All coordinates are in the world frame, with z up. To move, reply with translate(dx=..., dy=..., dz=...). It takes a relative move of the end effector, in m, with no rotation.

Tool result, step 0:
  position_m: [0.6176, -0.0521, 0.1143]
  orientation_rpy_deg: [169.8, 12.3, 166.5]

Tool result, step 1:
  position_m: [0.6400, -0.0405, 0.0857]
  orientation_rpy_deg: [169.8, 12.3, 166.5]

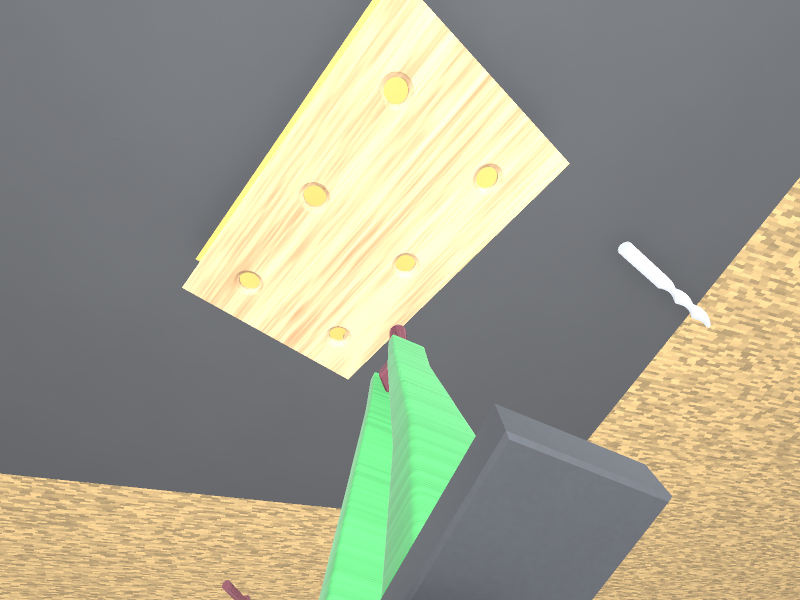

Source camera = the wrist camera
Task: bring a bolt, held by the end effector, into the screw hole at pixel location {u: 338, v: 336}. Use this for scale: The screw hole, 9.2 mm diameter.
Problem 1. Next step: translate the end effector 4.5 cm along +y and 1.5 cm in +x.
translate(dx=0.0150, dy=0.0450, dz=0.0000)
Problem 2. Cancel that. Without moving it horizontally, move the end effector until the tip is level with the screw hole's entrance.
translate(dx=0.0000, dy=0.0000, dz=-0.0116)
